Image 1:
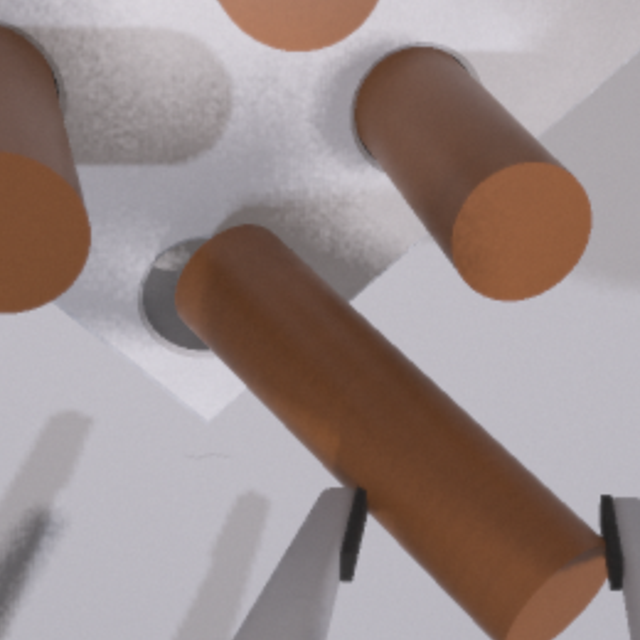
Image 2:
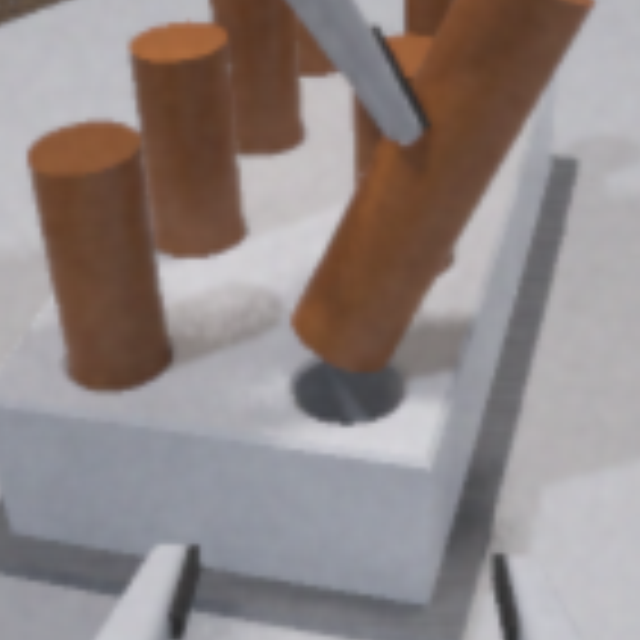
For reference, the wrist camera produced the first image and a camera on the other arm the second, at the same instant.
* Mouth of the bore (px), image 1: [208, 298]
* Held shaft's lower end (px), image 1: [229, 278]
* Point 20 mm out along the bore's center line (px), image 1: [230, 358]
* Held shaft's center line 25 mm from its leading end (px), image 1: [323, 370]
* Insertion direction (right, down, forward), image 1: [-0.35, -0.56, 0.75]
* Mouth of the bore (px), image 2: [349, 385]
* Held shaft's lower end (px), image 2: [340, 337]
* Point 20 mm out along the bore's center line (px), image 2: [346, 297]
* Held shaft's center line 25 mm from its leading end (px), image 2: [398, 230]
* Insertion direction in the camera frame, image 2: [0.03, 0.71, 0.70]
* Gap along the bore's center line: 6.1 mm
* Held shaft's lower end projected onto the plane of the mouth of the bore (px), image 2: [341, 363]
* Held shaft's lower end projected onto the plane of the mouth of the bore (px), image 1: [222, 261]
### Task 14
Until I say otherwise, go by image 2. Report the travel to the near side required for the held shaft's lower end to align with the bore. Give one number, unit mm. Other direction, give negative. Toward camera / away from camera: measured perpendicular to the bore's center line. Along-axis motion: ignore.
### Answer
7.0
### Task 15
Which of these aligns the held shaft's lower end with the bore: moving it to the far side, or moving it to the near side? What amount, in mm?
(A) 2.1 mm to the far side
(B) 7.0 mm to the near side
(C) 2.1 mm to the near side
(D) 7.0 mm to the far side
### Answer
B
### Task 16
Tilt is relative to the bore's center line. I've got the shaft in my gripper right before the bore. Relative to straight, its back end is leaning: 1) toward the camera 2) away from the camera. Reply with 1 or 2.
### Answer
2
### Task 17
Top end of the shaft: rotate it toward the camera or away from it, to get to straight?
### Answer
Toward
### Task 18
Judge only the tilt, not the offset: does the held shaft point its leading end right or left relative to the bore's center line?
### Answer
Left
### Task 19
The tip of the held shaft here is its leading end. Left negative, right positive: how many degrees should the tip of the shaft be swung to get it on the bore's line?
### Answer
26°
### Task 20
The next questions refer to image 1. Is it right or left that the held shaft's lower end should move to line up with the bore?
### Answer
Left
